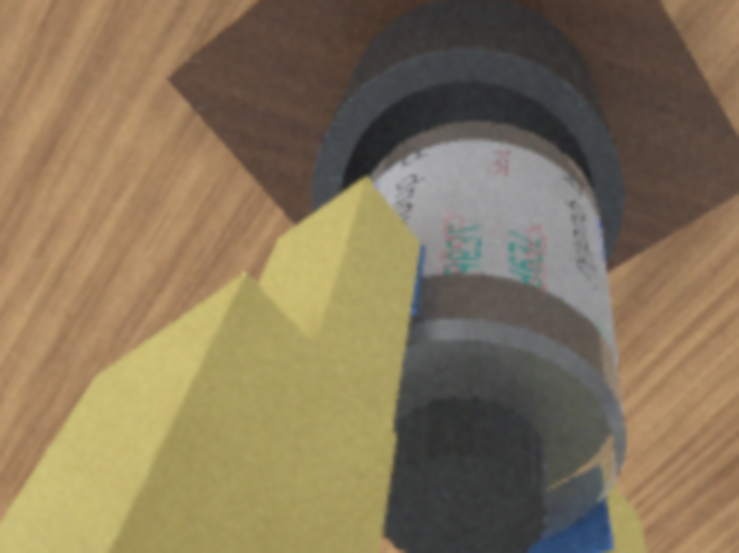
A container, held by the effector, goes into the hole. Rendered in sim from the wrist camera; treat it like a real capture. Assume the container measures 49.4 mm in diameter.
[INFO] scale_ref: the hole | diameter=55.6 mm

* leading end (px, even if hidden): (478, 229)
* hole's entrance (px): (467, 209)
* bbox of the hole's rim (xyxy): [341, 81, 594, 319]
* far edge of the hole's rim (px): (463, 319)
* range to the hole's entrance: 20.9 cm
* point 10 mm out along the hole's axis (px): (466, 228)
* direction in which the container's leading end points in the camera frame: [0.04, -0.65, 0.76]
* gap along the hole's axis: 14 mm
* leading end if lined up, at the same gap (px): (466, 237)
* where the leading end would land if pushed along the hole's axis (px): (479, 202)

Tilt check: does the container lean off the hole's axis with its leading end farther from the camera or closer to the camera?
closer

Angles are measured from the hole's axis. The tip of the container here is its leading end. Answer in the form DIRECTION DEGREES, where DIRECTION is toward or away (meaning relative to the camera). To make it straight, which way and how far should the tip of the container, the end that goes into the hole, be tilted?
away 7

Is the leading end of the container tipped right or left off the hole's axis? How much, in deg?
1 degree right

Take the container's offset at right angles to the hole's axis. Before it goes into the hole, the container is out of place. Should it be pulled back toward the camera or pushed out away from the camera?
Pushed out
